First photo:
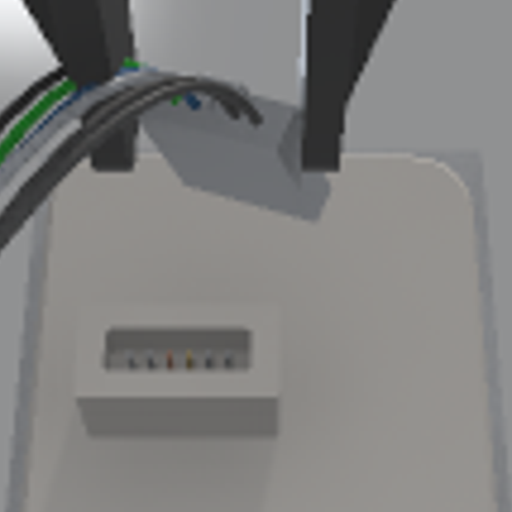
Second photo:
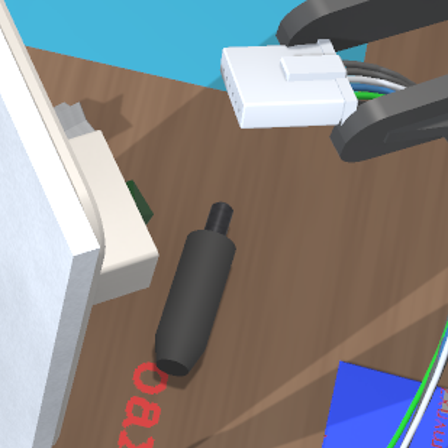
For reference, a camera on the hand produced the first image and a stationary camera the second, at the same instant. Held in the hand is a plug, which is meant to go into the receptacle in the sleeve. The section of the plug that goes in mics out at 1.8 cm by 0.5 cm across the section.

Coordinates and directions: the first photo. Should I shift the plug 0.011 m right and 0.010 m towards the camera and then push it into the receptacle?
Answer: No. That move goes the wrong way. Swing the plug's back end 16.4° right, pivoting on its leading end. Roll it 24.4° counterclockwise, as seen from its back end. Move the plug 0.011 m left and 0.010 m towards the camera. Then slide it straight in.
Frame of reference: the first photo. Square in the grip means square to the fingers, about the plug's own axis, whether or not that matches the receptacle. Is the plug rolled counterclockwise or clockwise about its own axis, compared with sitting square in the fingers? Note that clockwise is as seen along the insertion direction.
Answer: Clockwise
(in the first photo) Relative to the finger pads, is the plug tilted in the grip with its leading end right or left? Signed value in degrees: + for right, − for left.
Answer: 16.5
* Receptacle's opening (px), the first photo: x=178, y=349
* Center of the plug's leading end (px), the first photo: x=257, y=186
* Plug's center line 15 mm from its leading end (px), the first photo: x=216, y=124
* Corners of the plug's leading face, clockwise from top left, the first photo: x=200, y=150, x=334, y=186, x=317, y=224, x=183, y=185
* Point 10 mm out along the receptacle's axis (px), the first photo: x=173, y=318
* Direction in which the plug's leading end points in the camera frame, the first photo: [0.28, 0.48, 0.83]
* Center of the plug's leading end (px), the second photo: x=231, y=87
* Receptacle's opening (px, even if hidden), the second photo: x=124, y=208
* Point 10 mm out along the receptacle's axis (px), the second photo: x=178, y=191
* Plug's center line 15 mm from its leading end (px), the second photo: x=319, y=84
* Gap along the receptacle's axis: 0.022 m
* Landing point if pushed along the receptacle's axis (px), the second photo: x=109, y=124
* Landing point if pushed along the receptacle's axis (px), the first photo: x=258, y=267
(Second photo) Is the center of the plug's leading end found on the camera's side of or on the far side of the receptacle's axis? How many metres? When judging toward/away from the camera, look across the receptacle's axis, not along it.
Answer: Camera's side, 0.006 m
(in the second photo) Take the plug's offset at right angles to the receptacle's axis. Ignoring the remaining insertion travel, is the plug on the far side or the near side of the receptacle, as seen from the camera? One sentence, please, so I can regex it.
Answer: It is on the near side.
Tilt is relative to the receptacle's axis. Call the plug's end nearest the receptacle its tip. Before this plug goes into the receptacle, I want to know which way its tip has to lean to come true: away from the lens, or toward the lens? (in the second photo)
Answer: Toward the lens
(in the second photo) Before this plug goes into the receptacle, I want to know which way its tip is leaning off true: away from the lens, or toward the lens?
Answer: Away from the lens
